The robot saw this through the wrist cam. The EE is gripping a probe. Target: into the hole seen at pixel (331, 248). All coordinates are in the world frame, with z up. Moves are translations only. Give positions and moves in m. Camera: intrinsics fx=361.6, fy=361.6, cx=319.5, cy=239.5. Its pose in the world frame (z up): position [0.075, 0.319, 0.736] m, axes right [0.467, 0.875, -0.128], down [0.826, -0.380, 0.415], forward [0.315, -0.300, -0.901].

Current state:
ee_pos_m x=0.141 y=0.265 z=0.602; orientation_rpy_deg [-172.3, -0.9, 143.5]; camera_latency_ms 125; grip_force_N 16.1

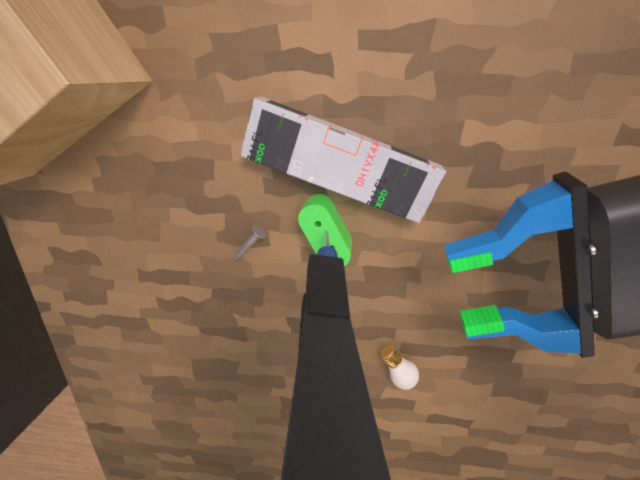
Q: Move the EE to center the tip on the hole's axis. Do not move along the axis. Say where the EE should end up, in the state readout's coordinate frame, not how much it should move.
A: x=0.156 y=0.259 z=0.602
